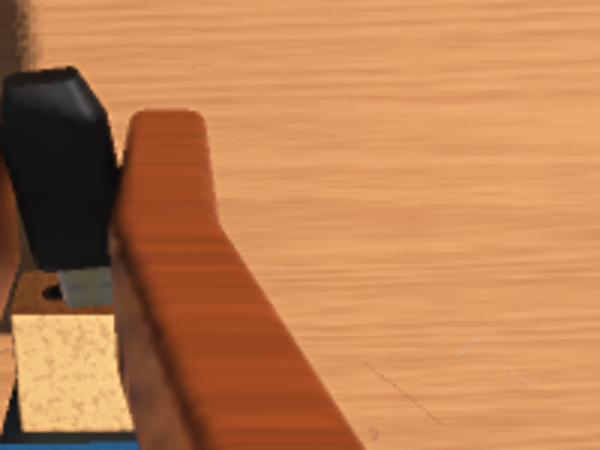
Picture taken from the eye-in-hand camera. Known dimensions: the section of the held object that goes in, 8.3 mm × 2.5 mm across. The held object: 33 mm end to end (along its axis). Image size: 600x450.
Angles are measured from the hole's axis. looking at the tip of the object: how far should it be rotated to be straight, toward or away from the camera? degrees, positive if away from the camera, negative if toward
-9°
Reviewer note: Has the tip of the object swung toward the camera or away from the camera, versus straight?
The tip has swung 9° away from the camera.
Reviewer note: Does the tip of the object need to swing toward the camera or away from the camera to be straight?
The tip needs to swing 9° toward the camera.
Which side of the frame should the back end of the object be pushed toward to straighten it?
Right
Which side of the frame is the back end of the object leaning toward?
Left
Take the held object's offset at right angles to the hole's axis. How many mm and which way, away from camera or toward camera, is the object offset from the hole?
6.9 mm toward the camera.
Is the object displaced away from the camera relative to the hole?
No
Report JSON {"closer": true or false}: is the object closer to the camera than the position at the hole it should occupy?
{"closer": true}
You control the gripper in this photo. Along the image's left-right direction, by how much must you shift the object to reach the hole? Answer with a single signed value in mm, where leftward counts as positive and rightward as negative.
+2.0 mm
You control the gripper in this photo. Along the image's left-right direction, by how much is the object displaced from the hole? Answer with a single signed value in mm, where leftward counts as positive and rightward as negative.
-2.0 mm
